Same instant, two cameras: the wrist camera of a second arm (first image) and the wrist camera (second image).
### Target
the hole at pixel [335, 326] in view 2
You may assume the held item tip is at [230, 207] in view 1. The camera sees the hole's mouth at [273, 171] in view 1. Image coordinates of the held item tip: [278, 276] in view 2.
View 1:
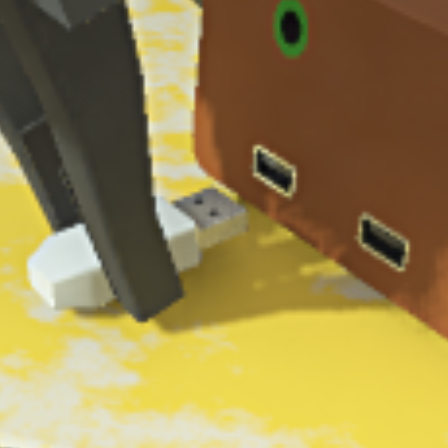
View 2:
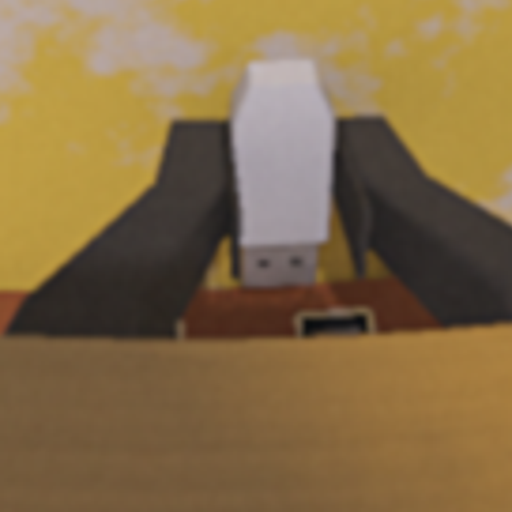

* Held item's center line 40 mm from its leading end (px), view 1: [51, 280]
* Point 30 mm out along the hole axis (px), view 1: [151, 196]
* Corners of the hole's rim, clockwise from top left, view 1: [256, 147], [293, 171], [290, 194], [254, 170]
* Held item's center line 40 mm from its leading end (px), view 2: [281, 85]
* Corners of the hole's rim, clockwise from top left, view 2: [299, 317], [367, 312], [370, 335], [302, 340]
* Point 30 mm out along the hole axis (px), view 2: [346, 232]
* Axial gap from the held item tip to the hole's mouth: 18 mm
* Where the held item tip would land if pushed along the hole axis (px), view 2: [276, 330]
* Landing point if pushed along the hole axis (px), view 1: [305, 191]
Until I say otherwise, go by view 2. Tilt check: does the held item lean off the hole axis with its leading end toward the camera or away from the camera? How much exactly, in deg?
Toward, 9°
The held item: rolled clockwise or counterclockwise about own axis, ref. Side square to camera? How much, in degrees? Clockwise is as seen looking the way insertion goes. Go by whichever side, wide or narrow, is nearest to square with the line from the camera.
Counterclockwise, 5°
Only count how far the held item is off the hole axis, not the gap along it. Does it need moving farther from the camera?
Yes.
